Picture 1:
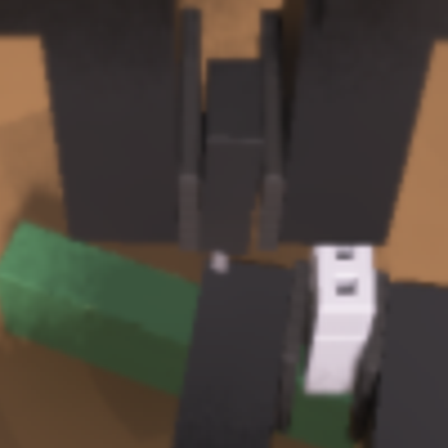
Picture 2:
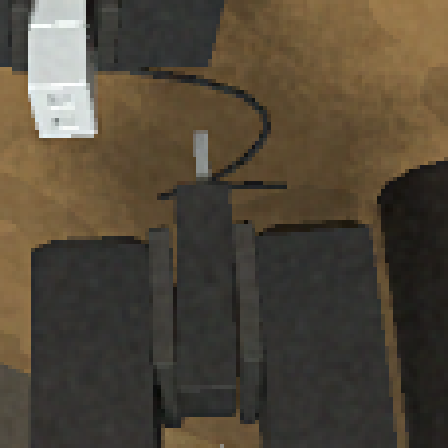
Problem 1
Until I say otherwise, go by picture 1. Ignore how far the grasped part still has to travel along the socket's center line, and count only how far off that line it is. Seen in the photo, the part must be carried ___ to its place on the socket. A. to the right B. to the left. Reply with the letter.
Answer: A

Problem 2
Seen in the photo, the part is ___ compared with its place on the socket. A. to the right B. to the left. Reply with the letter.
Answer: B

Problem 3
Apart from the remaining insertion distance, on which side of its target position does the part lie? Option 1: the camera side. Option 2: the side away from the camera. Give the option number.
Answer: 1

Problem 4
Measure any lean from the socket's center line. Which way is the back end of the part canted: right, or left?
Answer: It's canted right.

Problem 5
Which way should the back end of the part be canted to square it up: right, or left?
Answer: It should be canted left.
